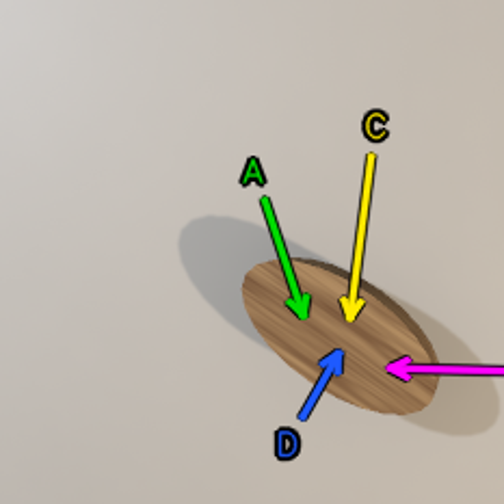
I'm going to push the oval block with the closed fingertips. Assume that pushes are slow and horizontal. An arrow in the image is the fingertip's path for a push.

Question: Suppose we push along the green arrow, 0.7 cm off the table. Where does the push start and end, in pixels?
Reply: From (264, 199) to (303, 315)

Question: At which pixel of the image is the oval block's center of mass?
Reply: (347, 335)

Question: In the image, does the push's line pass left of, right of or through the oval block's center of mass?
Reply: Left of it

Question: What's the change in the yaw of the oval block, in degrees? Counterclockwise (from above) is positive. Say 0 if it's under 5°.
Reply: 18
